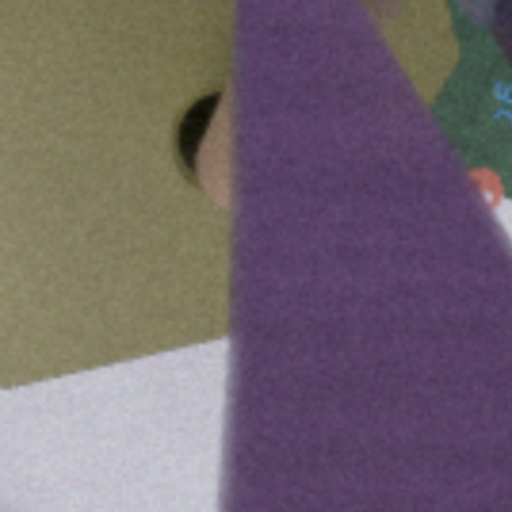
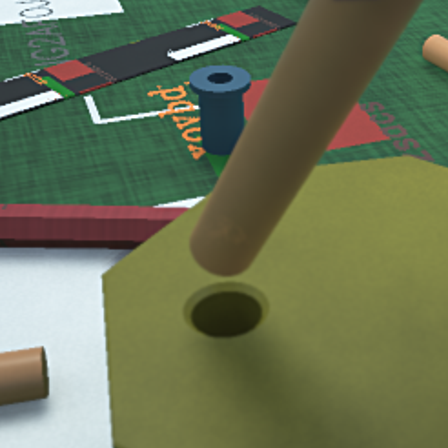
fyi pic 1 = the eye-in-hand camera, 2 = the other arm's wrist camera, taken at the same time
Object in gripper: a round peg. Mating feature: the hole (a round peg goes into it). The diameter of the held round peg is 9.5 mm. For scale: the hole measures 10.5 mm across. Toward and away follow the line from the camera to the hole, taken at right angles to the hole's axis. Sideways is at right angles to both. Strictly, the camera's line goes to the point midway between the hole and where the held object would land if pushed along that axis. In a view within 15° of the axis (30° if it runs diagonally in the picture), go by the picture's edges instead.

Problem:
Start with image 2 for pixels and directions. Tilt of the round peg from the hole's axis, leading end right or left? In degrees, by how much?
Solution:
left, 17°
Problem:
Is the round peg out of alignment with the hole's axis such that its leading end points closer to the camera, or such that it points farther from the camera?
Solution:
farther
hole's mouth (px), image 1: (226,141)
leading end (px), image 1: (242,168)
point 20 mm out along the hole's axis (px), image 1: (255,188)
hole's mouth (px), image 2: (226,308)
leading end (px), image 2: (222,246)
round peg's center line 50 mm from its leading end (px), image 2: (359,9)
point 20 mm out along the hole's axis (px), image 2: (221,196)
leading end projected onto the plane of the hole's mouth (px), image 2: (226,308)
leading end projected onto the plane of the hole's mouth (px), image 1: (226,142)
